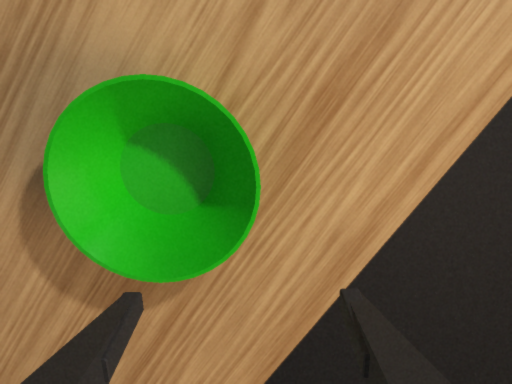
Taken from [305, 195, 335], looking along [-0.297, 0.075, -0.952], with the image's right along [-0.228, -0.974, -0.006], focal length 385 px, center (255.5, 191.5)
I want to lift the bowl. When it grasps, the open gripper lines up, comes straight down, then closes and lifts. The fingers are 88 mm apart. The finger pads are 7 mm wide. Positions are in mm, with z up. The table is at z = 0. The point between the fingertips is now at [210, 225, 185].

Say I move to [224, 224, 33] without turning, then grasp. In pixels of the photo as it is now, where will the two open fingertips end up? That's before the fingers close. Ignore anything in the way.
[192, 179] and [300, 176]

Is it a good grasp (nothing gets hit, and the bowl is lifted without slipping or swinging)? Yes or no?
No

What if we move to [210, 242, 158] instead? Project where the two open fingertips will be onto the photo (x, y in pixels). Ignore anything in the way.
[128, 277] and [297, 274]

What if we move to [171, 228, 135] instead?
[183, 308] and [328, 306]

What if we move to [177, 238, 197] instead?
[133, 383] and [328, 380]

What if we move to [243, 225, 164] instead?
[134, 216] and [318, 213]
